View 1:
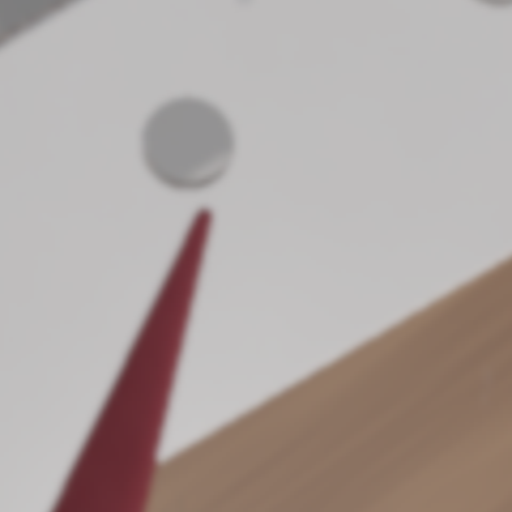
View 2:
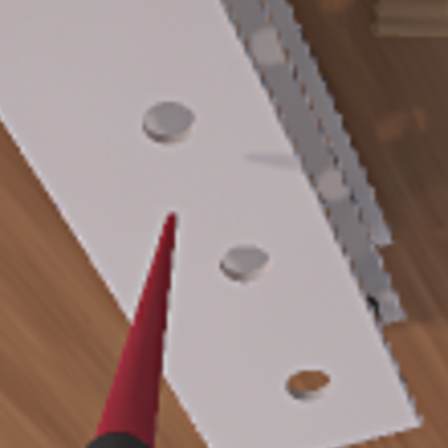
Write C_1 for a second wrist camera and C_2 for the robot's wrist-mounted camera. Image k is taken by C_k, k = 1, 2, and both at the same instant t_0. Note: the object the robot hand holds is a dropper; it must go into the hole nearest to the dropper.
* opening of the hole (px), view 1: [187, 143]
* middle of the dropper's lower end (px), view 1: [204, 216]
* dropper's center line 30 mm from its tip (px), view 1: [102, 501]
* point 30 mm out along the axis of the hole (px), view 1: [135, 320]
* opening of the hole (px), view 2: [168, 123]
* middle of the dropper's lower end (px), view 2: [172, 216]
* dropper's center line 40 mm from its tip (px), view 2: [123, 445]
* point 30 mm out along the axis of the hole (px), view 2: [173, 289]
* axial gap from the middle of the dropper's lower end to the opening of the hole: 15 mm
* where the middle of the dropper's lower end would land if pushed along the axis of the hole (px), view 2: [169, 140]
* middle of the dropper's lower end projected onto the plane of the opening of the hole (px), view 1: [225, 137]
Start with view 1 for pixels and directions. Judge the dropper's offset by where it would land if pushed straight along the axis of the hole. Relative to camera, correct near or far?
Far
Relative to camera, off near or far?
Near
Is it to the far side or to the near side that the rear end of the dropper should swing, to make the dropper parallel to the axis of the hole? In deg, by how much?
near side, 10°
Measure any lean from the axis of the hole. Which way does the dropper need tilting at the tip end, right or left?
Left
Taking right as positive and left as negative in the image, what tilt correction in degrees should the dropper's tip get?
-3°
